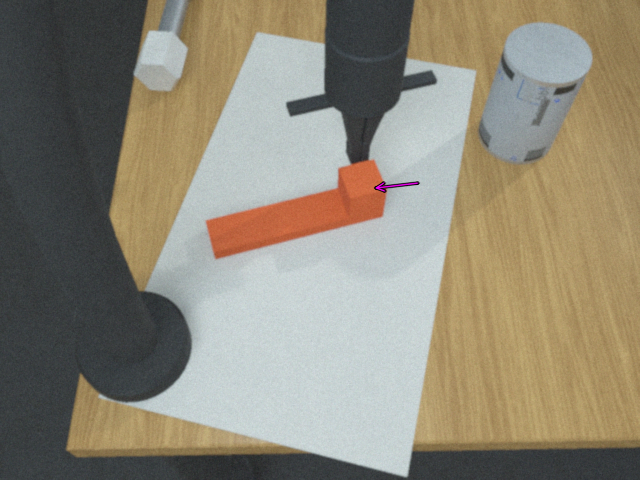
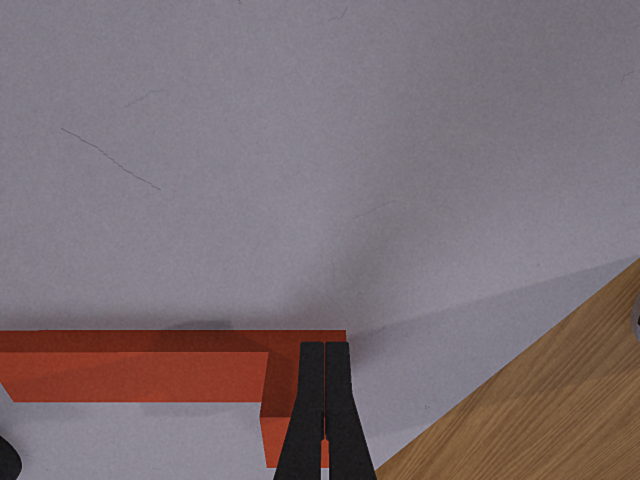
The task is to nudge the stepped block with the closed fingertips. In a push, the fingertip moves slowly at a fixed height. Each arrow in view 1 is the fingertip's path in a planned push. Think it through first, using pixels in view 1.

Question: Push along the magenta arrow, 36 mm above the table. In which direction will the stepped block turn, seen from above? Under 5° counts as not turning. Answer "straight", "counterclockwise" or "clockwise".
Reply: Center of mass: (317, 208)
Path: (417, 183) to (376, 187)
The line of the push goes through the center of mass.
That leaves almost no lever to turn it.
Answer: straight
